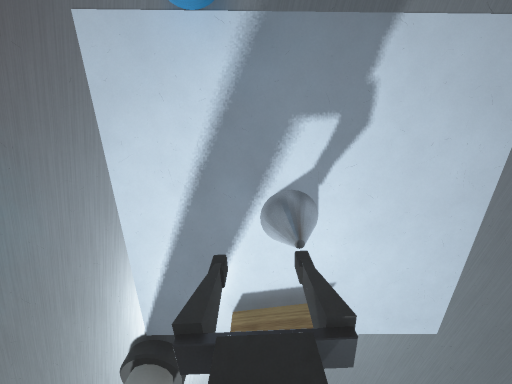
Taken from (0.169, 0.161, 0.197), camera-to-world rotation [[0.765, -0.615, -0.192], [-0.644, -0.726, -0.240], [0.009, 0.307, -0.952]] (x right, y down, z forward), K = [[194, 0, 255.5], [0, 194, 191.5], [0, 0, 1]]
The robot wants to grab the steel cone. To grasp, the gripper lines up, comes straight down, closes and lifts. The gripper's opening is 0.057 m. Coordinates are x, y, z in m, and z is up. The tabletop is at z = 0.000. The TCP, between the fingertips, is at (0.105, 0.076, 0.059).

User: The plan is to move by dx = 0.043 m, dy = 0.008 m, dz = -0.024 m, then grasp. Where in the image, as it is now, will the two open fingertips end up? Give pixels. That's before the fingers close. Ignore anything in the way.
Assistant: (259, 214) and (322, 211)

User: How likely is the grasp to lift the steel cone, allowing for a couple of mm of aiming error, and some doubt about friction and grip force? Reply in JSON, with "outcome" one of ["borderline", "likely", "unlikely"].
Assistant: {"outcome": "unlikely"}

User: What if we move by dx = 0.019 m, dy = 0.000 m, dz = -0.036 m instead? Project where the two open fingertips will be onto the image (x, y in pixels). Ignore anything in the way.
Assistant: (245, 228) and (302, 226)

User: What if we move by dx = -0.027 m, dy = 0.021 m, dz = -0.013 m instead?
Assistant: (192, 254) and (254, 251)

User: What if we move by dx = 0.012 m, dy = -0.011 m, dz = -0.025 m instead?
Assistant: (247, 246) and (305, 243)

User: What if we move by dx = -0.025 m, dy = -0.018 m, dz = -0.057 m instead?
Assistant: (229, 252) and (277, 249)
